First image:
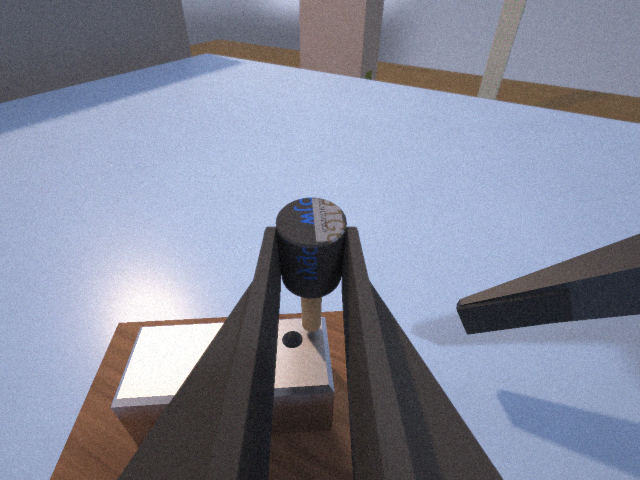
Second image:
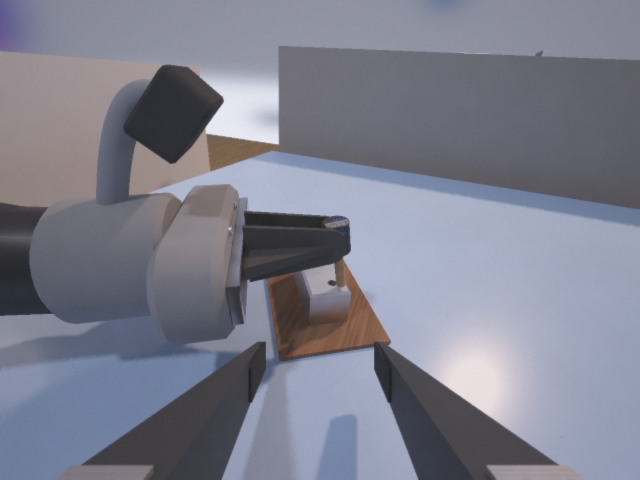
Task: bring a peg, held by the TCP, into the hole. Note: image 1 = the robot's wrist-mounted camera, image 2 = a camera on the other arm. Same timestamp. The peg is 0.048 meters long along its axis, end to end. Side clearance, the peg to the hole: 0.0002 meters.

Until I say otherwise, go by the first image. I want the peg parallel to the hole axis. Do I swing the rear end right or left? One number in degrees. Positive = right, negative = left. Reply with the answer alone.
1
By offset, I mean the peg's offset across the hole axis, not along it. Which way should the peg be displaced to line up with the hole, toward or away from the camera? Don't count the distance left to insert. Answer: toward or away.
toward
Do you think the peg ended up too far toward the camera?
No
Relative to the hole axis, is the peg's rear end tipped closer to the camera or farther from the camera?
Closer
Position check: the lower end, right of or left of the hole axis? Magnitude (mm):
6.4 mm right
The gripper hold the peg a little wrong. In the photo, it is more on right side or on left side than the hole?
Right side
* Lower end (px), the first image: (311, 323)
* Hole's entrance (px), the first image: (292, 339)
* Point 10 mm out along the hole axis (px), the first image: (291, 319)
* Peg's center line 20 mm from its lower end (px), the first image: (311, 288)
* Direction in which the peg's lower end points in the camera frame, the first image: [-0.01, 0.66, 0.75]
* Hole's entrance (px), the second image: (332, 283)
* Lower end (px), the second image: (340, 284)
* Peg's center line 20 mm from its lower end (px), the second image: (338, 260)
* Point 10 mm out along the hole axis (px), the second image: (333, 271)
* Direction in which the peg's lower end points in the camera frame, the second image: [0.10, 0.86, 0.49]
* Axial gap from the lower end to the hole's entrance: 3.0 mm
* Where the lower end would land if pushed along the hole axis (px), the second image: (340, 288)
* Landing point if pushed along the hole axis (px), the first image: (311, 328)
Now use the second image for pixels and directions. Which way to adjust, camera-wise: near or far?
Far.
